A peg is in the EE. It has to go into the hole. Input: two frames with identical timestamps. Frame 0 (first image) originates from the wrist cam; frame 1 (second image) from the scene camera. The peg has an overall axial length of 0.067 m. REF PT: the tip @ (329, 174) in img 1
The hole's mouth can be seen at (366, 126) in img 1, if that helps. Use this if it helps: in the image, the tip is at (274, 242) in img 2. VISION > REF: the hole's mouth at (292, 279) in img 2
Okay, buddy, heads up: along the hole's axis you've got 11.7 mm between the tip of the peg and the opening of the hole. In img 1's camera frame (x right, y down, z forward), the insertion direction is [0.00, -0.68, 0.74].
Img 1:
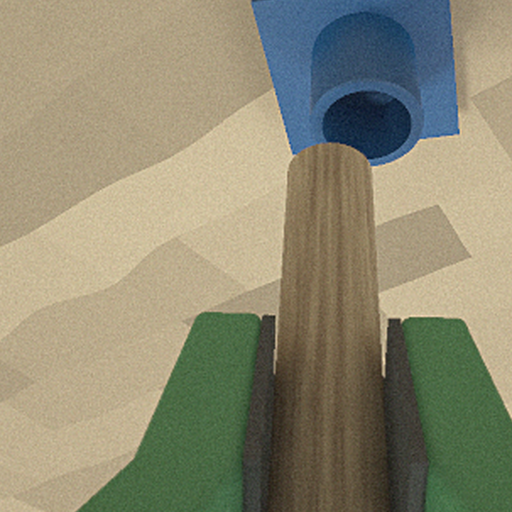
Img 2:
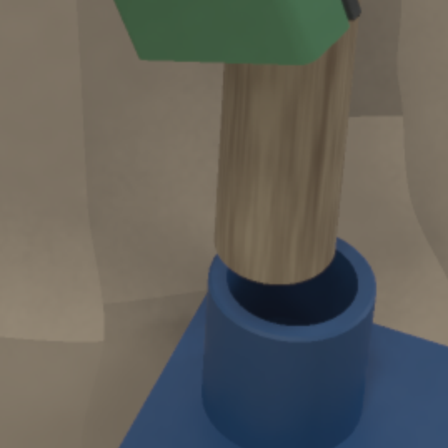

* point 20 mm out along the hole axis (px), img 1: (370, 208)
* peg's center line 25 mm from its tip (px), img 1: (329, 297)
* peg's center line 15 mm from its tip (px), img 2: (282, 146)
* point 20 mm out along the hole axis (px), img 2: (302, 157)
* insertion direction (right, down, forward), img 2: [0.07, 0.76, 0.64]
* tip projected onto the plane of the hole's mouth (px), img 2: (268, 312)
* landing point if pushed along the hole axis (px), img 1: (330, 128)
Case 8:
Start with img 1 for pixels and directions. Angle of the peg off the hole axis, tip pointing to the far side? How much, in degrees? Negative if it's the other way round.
0.0
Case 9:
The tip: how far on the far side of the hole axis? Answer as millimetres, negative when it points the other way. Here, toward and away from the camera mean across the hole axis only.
0.3
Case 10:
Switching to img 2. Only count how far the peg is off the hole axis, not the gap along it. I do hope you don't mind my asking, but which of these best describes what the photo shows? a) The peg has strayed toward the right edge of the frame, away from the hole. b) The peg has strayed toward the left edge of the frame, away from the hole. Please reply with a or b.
b
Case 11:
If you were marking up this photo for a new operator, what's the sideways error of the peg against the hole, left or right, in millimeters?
Left, 2.4 mm
